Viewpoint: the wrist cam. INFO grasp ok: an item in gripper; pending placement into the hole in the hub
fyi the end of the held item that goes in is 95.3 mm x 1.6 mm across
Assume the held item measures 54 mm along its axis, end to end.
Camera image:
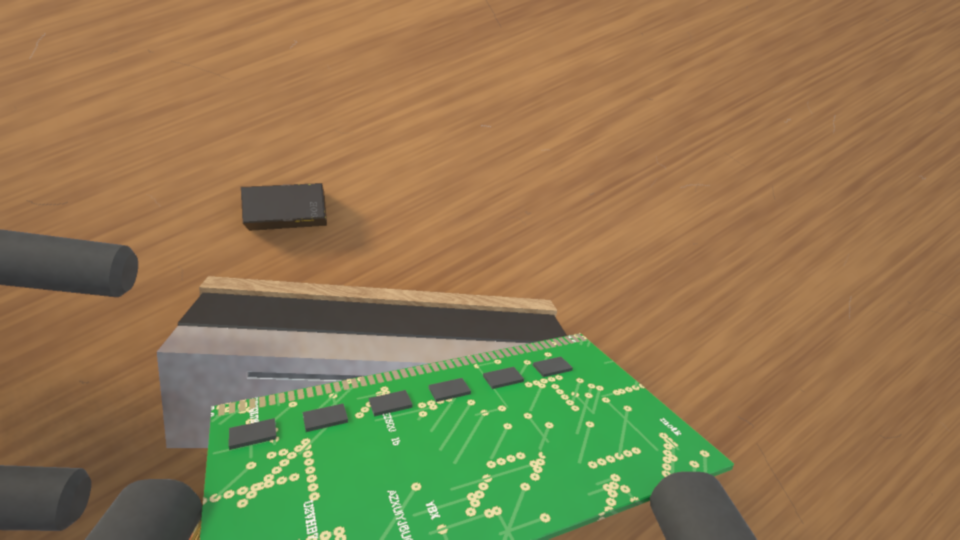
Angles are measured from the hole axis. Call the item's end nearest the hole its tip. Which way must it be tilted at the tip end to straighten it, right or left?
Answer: right

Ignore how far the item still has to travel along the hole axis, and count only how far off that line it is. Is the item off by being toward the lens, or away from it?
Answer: Toward the lens, 20 mm.

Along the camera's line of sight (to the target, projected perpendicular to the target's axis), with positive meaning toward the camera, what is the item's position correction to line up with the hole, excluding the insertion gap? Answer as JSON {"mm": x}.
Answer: {"mm": -20}

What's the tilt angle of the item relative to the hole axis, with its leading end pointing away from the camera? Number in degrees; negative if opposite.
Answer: -1

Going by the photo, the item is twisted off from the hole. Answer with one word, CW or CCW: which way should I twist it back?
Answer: CW

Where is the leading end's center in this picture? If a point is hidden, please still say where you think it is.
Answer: x=423, y=366

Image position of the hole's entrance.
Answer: x=412, y=380

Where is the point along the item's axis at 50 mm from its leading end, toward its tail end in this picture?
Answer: x=513, y=526

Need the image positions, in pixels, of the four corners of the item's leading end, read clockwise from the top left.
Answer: x=224, y=403, x=573, y=334, x=572, y=339, x=225, y=409

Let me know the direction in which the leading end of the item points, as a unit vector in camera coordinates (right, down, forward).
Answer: [-0.40, -0.38, 0.83]

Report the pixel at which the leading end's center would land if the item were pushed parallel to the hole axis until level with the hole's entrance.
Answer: x=419, y=323
